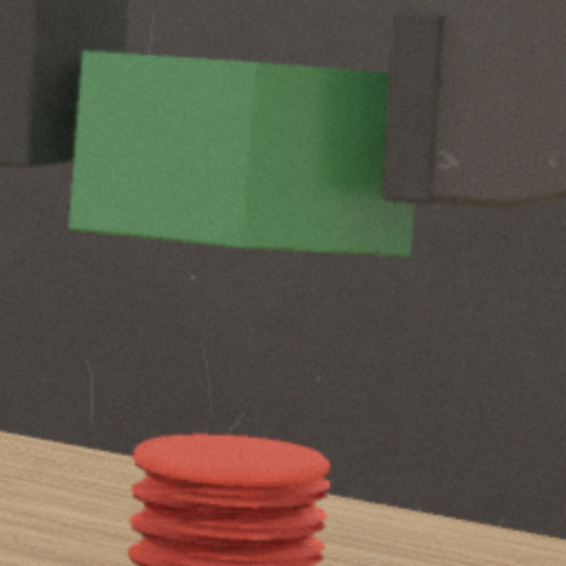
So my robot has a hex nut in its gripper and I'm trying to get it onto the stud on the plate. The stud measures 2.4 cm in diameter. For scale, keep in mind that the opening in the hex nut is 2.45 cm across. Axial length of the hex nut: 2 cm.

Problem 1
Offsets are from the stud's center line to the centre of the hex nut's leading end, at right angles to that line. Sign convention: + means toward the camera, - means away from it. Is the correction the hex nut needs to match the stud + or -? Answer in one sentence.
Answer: The correction is -.
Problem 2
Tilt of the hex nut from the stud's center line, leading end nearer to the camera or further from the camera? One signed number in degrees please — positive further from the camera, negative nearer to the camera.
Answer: -4
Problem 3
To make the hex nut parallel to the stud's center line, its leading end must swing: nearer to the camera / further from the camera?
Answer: further
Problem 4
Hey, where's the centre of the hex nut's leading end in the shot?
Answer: (235, 238)
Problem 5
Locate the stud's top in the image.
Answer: (231, 451)
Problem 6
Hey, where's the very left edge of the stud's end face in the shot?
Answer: (140, 445)
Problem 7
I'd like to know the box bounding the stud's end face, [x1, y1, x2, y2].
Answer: [140, 434, 323, 469]
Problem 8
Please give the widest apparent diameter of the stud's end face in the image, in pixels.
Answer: 183
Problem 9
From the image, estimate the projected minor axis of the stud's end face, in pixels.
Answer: 33
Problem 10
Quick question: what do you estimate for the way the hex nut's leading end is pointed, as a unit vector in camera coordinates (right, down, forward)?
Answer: [-0.07, 0.99, 0.07]
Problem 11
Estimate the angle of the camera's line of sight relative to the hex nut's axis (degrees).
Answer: 87
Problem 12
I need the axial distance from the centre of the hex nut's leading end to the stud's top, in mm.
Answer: 26
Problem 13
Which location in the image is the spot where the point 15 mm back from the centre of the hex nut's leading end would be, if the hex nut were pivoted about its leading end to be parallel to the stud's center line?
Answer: (243, 110)
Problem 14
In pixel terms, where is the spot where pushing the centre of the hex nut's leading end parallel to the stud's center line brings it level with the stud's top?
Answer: (222, 454)
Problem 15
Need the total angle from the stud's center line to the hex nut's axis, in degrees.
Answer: 4
